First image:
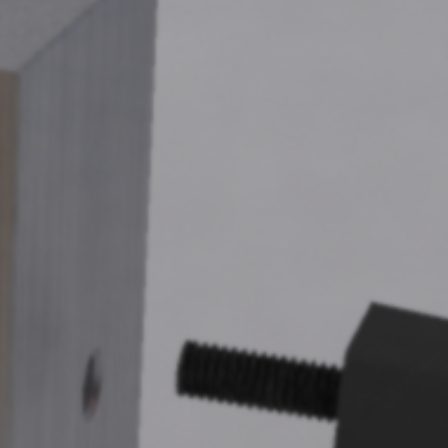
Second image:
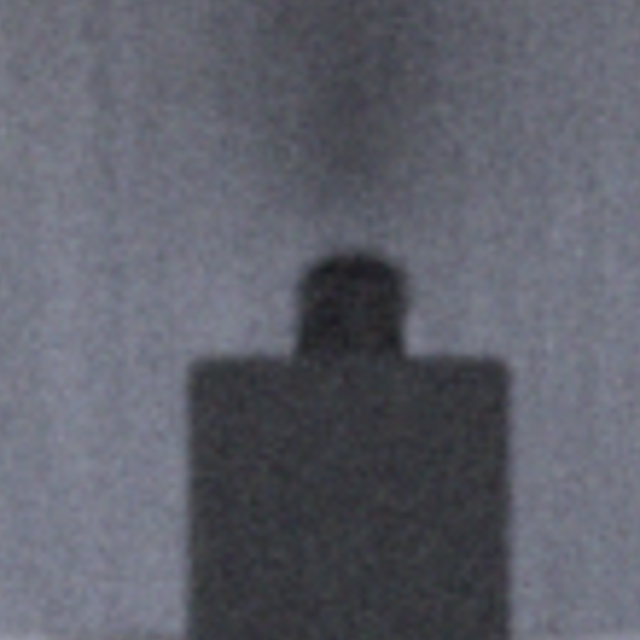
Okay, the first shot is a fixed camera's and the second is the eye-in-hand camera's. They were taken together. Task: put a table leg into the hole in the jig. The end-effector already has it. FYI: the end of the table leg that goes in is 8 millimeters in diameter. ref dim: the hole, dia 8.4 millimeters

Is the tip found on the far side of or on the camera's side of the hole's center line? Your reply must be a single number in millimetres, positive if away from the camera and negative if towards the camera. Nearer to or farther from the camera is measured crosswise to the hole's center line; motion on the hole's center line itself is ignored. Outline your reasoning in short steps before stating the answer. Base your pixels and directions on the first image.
The first image: tip at (182, 367), hole at (92, 384)
The second image: tip at (349, 327), hole at (354, 308)
Let g be the gap along the axis, d the offset away from the first image's camera, and s the offset downward in the first image
s ≈ -3.9 mm
In the first image it looks 11.2 mm out along the axis: 0.97 g + 0.23 d = 11.2
In the second image it looks -0.3 mm across the axis (right is positive): 0.92 d - 0.39 s = -0.3
Solving: g = 12.0 mm, d = -2.0 mm
Answer: -2.0
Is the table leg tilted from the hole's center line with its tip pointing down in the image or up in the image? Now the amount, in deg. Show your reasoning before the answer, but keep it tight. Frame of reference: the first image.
Tip at (182, 367)
30 mm back along its center line: (416, 408)
If it were straight, that would be at (417, 399)
The difference has a component of 8.7 px down in the image
At about 7.89 px/mm, that's 8.7 / 7.89 = 1.1 mm
Its tail end leans asin(1.1 / 30) = 2° that way, so its tip points up in the image
Answer: up, 2°
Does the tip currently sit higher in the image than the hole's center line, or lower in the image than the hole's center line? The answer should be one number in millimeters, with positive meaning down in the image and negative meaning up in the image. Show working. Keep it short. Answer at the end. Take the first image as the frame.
Tip at (182, 367), hole at (92, 384)
Gap along the axis ≈ 12.0 mm
Pushed straight in, it lands at (92, 355)
Its miss has a component of 29.2 px up in the image
Scale that way ≈ 7.48 px/mm
Offset = 29.2 / 7.48 = 3.9 mm
Answer: -3.9
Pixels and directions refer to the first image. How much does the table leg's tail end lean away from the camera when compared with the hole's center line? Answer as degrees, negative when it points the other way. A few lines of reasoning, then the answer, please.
If it were straight, the table leg would be seen about 78° from end-on
It's seen about 79° from end-on
Its tail end leans 79 - 78 = 1° away from the camera, so its tip points towards the camera
Answer: 1
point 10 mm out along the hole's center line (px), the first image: (166, 395)
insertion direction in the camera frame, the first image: [-0.91, -0.12, 0.40]
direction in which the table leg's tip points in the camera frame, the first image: [-0.91, -0.16, 0.39]
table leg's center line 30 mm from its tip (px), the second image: (349, 566)
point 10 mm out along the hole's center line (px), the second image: (354, 370)
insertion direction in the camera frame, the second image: [0.00, -0.39, 0.92]
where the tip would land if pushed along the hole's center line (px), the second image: (349, 255)
